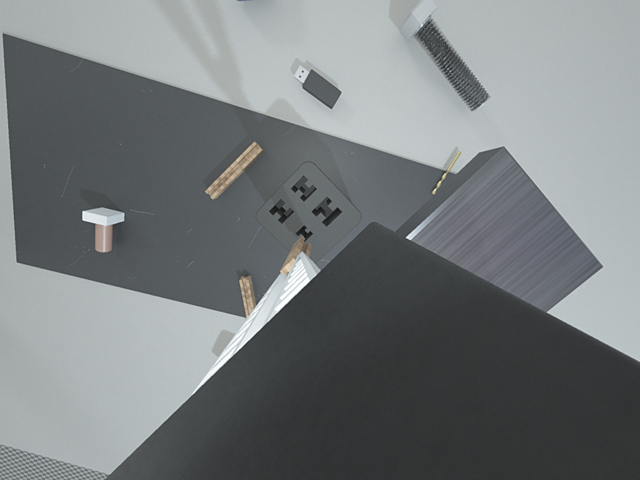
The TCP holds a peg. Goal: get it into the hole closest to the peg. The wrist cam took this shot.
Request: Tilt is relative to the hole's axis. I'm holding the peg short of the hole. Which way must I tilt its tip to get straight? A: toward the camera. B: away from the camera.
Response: A
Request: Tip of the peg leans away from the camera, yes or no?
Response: Yes
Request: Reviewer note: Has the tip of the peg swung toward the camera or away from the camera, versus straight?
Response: The tip has swung 6° away from the camera.
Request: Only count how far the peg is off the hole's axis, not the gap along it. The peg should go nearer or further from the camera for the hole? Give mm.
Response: Nearer, 7.4 mm.
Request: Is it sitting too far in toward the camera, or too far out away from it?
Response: Too far out away from it
